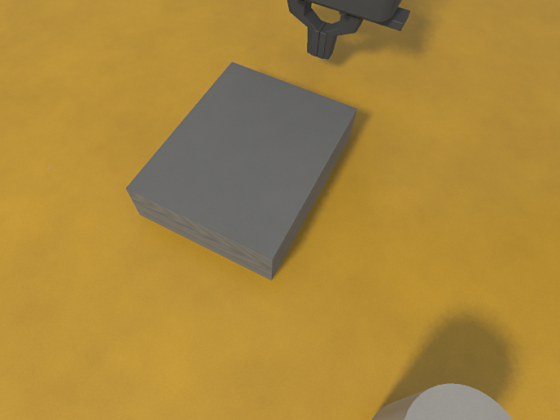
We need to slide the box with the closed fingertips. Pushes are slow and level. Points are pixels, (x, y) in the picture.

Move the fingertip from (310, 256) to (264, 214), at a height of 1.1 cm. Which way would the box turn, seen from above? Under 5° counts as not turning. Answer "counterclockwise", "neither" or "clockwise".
clockwise
